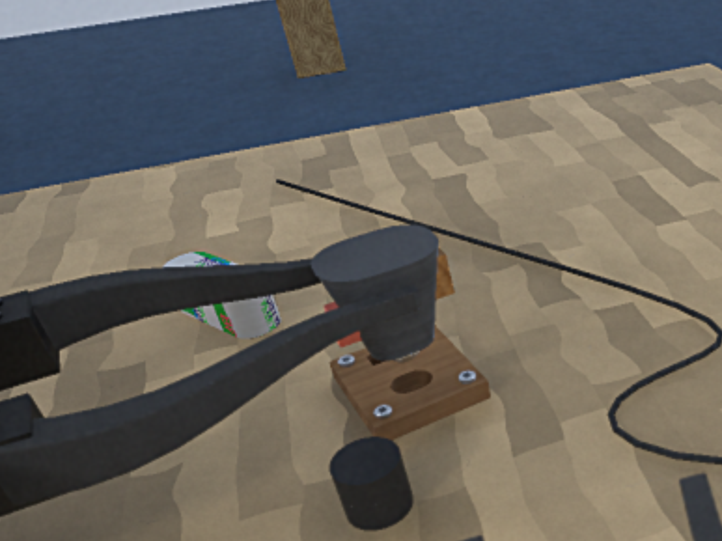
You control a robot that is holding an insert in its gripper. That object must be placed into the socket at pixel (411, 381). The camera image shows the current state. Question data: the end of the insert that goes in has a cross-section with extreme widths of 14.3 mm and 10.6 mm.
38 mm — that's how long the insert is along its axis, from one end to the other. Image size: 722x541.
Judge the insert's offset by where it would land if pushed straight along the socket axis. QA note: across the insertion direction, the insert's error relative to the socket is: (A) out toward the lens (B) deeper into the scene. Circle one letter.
A
